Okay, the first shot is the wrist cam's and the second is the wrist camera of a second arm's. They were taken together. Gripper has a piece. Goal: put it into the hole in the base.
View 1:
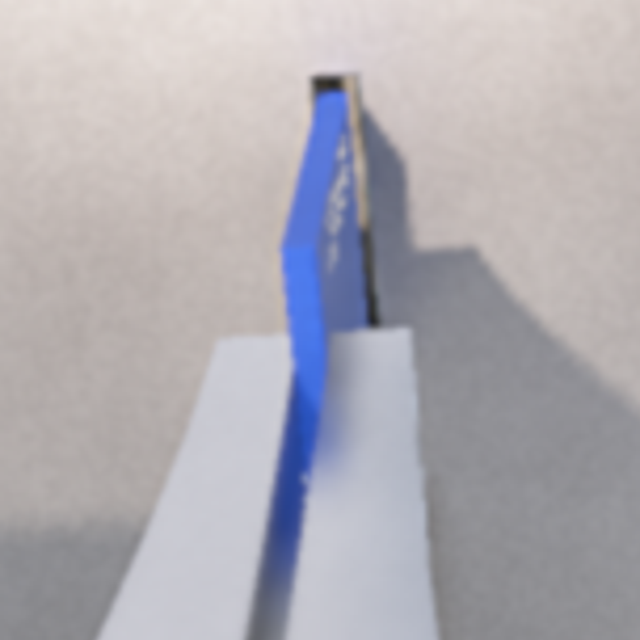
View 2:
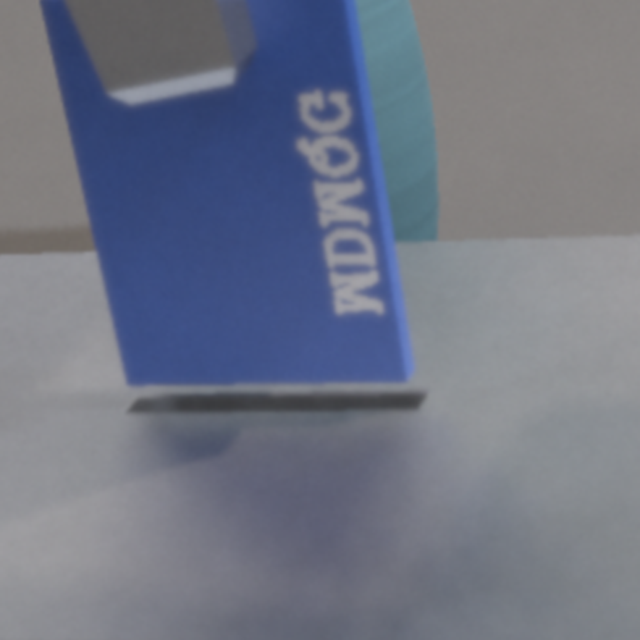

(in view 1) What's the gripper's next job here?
It's lined up and straight, so guide it straight in.

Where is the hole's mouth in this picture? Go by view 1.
[348, 240]

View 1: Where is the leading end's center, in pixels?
[347, 249]

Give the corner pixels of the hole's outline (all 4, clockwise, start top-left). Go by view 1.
[311, 77], [357, 75], [383, 394], [340, 396]

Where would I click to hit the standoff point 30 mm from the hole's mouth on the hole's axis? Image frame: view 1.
[320, 405]

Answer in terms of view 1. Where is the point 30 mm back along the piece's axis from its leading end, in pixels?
[318, 418]

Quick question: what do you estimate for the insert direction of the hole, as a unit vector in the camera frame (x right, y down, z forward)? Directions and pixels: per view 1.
[-0.02, -0.41, 0.91]

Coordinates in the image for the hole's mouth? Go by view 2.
[273, 401]

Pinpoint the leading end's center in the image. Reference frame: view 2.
[269, 379]

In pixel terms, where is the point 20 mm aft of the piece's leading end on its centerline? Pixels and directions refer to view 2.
[222, 140]

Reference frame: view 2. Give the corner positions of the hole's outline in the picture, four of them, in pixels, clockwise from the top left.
[137, 394], [427, 391], [416, 409], [122, 412]

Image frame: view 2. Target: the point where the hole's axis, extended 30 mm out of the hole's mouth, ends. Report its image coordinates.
[202, 36]

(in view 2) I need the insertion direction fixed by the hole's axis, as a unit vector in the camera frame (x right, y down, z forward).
[0.13, 0.85, 0.50]

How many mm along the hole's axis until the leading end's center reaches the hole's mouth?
1.9 mm

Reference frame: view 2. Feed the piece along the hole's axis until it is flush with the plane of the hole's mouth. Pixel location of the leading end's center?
[273, 401]

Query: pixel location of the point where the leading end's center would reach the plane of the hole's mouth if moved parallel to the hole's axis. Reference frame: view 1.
[348, 240]
